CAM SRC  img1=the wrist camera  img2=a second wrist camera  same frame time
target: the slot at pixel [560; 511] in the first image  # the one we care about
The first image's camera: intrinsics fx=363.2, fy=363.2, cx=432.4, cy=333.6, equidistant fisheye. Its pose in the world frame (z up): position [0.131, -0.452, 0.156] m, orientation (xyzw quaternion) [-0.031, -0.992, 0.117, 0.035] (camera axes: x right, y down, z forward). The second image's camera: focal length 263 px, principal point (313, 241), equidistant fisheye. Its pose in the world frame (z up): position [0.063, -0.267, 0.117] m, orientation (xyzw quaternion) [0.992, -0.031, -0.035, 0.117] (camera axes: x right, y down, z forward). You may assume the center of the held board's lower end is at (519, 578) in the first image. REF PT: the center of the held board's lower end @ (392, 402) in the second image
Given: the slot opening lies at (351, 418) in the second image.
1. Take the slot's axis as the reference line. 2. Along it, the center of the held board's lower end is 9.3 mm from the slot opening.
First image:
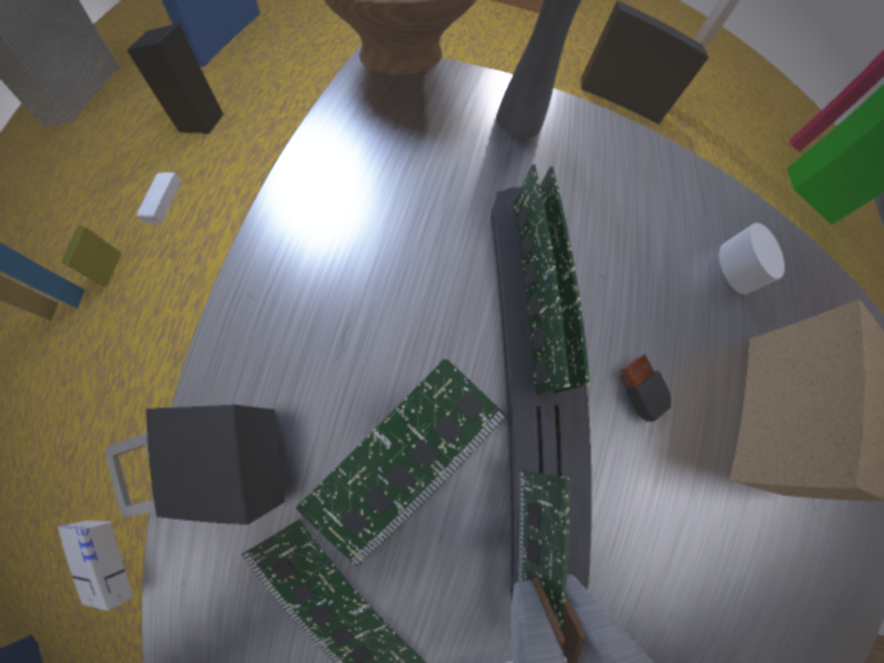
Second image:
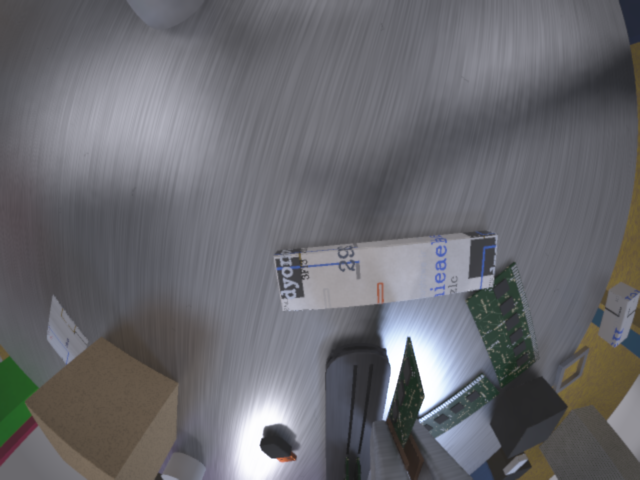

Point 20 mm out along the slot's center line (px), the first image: (580, 522)
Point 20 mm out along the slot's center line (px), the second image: (352, 444)
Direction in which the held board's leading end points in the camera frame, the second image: [0.15, -0.27, 0.95]
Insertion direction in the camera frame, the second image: [0.06, -0.23, 0.97]
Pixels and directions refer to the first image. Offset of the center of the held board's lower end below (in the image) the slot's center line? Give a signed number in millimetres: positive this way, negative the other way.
25.7
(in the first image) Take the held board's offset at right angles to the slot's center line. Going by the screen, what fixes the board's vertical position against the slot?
Bring it higher
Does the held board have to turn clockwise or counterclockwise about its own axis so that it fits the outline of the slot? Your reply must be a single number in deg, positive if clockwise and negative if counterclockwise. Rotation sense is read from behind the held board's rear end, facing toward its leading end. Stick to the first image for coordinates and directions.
-1.8
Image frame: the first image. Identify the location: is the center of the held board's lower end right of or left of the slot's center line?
Left
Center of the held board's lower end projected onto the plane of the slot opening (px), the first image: (513, 570)
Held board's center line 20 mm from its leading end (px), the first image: (540, 596)
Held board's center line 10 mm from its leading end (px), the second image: (393, 416)
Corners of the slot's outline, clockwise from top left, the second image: (353, 367), (357, 367), (349, 453), (346, 453)
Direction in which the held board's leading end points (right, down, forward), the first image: [-0.15, 0.27, 0.95]
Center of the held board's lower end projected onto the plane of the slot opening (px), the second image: (389, 390)
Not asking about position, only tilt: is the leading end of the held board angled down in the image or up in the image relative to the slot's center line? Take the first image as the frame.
Down
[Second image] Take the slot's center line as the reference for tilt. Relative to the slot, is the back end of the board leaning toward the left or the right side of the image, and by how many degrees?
Toward the left side, 5.6 degrees
